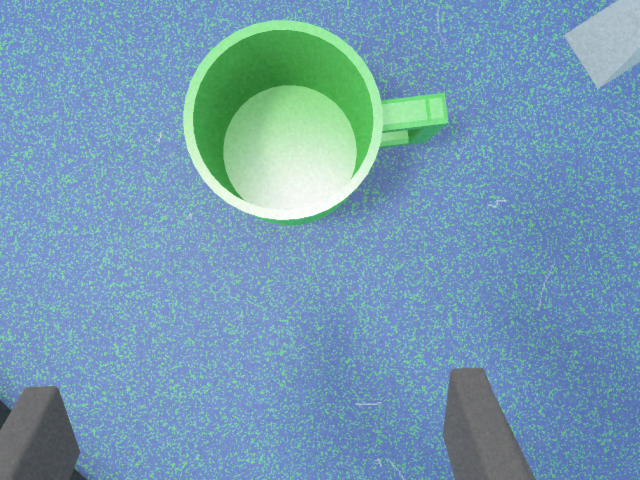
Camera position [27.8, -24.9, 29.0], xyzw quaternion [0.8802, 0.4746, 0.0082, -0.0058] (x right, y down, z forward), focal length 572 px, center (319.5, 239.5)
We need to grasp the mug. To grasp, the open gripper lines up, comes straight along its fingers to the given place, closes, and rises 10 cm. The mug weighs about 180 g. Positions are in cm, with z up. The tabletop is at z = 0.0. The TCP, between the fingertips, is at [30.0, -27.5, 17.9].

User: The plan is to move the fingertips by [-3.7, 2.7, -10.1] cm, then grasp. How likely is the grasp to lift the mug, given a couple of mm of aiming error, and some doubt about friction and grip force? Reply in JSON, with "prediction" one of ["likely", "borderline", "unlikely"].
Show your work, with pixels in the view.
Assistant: Open fingertips: [190, 211] and [387, 204]
Their height above the table: 7.8 cm
Way in: clear.
The fingers overlap it by 0.3 cm from their tips.
They meet a corner or a slope.
That's too steep for friction to hold.
Answer: {"prediction": "unlikely"}

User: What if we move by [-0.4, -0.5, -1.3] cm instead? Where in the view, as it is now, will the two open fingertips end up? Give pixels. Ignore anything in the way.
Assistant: [65, 397] and [403, 382]

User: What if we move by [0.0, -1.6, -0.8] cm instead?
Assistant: [19, 452] and [371, 436]

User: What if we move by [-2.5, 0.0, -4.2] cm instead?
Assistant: [83, 291] and [356, 280]
